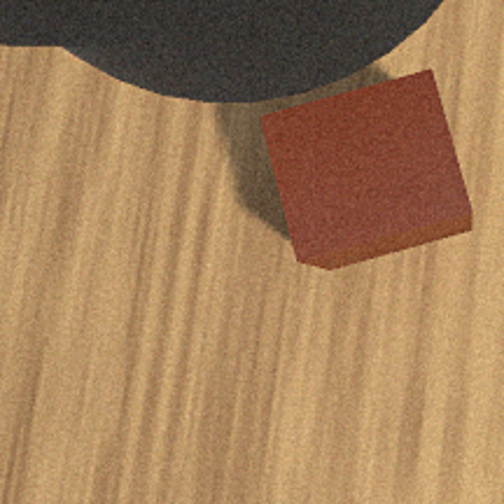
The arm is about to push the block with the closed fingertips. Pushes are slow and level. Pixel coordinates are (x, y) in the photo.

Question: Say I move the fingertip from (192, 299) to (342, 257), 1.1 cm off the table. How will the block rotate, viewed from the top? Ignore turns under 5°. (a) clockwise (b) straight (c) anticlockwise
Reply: c
